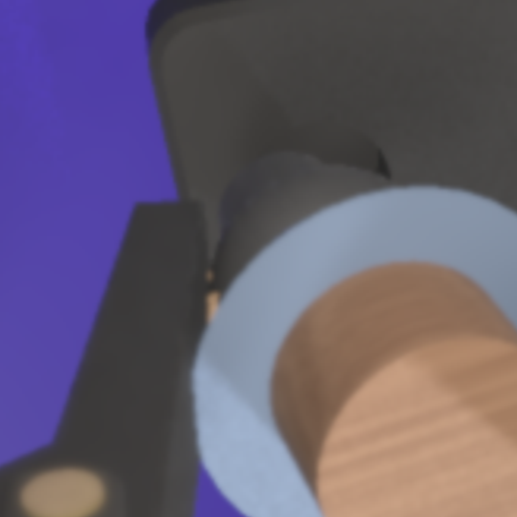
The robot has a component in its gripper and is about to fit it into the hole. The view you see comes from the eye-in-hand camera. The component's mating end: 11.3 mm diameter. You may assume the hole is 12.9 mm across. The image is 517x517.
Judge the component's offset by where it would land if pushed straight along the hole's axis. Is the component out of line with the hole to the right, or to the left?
left
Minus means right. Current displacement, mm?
4 mm
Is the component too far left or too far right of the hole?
left
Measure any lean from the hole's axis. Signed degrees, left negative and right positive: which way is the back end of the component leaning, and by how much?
+10°
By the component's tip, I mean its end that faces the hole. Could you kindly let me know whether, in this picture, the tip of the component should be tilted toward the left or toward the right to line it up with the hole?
The tip should be tilted toward the right.
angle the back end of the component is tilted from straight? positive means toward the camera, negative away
-6°
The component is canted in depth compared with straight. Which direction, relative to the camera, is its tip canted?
Toward the camera
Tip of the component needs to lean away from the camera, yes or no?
Yes
